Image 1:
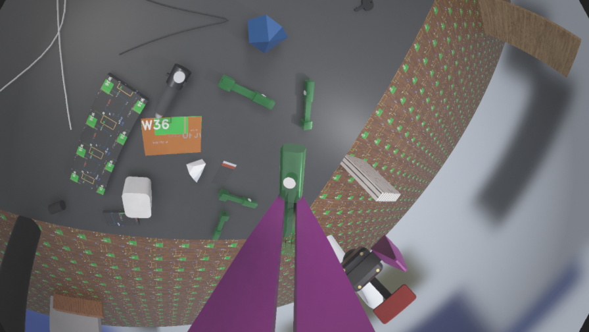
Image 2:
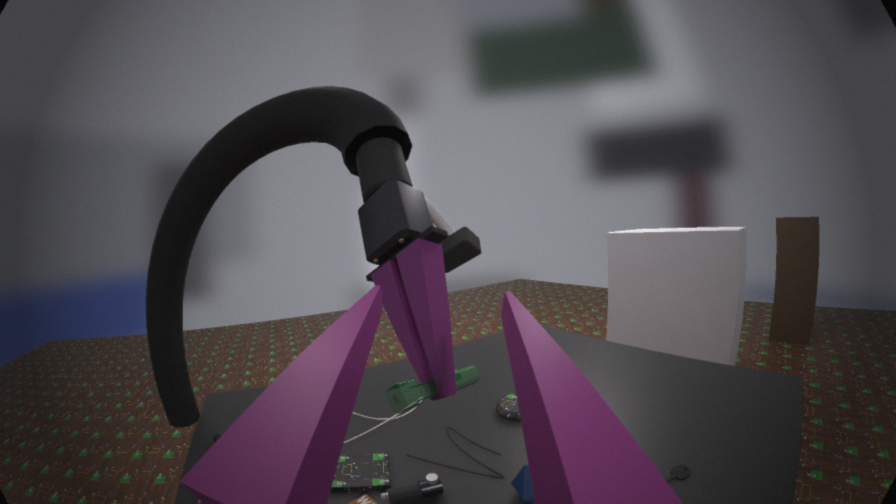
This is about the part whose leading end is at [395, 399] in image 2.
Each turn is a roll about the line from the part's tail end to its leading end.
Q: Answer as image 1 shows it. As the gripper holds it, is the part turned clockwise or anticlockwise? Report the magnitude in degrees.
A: 11° clockwise
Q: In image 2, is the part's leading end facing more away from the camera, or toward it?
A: toward
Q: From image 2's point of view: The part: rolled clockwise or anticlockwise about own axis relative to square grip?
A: anticlockwise
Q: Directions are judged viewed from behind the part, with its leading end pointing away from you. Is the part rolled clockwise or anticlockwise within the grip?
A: clockwise
